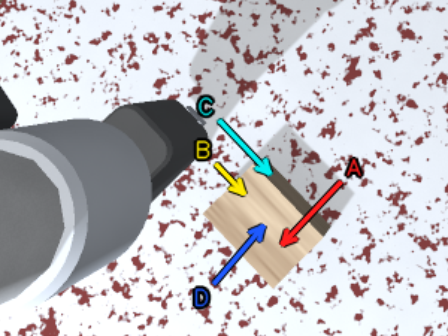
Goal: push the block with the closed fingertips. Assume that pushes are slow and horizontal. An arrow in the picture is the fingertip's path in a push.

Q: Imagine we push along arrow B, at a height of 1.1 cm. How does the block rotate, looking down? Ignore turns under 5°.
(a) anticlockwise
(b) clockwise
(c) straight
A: c
